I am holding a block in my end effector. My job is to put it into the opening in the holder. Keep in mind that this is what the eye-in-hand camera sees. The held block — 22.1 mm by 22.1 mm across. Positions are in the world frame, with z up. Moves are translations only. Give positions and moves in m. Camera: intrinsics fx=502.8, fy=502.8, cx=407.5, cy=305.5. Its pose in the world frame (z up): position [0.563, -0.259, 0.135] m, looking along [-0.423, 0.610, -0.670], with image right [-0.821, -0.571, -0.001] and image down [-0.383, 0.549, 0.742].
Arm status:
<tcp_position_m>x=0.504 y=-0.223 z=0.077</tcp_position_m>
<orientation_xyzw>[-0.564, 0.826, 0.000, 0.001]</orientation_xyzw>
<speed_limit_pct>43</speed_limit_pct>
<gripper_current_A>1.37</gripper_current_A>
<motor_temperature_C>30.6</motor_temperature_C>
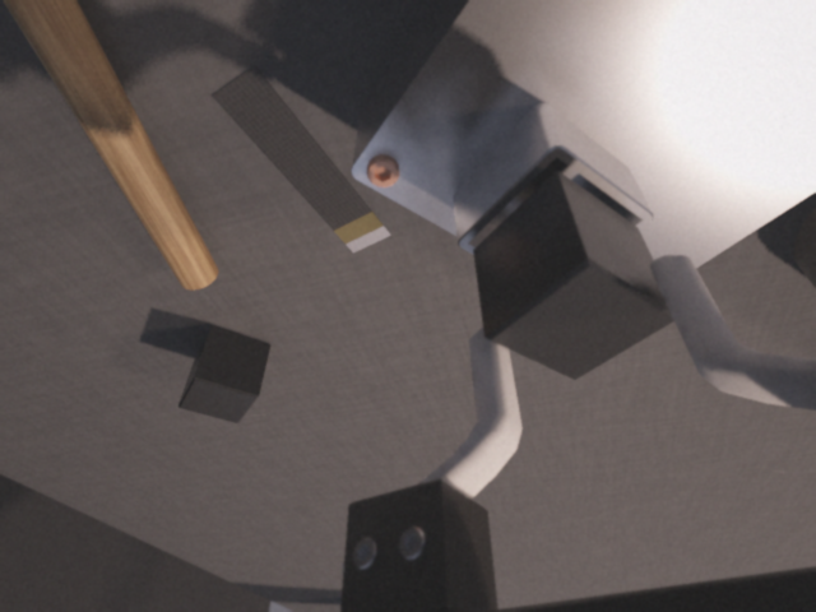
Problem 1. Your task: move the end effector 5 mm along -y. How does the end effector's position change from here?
x=0.000 y=-0.005 z=0.000

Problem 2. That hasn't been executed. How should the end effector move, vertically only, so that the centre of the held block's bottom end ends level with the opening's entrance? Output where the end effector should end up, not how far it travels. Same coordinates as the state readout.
x=0.504 y=-0.223 z=0.076

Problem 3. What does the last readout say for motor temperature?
30.6 C
